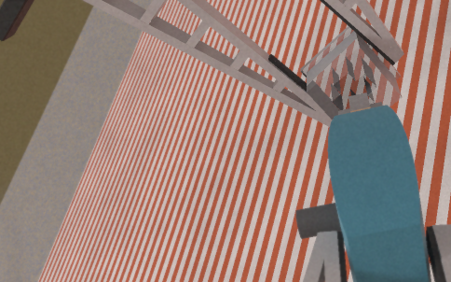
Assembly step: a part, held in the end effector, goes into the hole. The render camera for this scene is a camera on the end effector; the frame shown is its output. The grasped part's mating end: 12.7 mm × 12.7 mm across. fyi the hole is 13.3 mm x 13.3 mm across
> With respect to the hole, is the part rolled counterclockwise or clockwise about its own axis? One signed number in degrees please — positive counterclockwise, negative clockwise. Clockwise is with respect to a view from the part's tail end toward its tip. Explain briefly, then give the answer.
Across its tip, its midline runs from (340, 118) to (381, 110)
Matched to the hole, that would run from (345, 127) to (377, 101)
So it's rolled about 29° clockwise
Final answer: -29

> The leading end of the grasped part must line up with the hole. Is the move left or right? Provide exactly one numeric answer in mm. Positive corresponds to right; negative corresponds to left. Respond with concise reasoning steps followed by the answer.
Tip at (361, 114), hole at (354, 94)
Gap along the axis ≈ 20.5 mm
Pushed straight in, it lands at (356, 89)
Its miss has a component of 3.1 px right
Scale that way ≈ 3.18 px/mm
Offset = 3.1 / 3.18 = 1.0 mm
Final answer: -1.0

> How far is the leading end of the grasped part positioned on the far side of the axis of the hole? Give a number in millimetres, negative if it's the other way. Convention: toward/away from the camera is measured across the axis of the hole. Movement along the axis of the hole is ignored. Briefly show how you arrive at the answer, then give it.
Tip at (361, 114), hole at (354, 94)
Gap along the axis ≈ 20.5 mm
Pushed straight in, it lands at (356, 89)
Its miss has a component of 4.5 px towards the camera
Scale that way ≈ 3.03 px/mm
Offset = 4.5 / 3.03 = 1.5 mm
Final answer: -1.5

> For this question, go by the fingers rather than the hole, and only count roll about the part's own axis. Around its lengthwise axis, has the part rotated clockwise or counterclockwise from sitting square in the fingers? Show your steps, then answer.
Across its tip, its midline runs from (340, 118) to (381, 110)
Square in the fingers, that would run from (340, 115) to (382, 113)
So it's rolled about 8° counterclockwise
Final answer: counterclockwise

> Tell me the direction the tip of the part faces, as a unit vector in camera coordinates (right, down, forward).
[0.01, -0.55, 0.84]

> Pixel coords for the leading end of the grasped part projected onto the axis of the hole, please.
(358, 119)
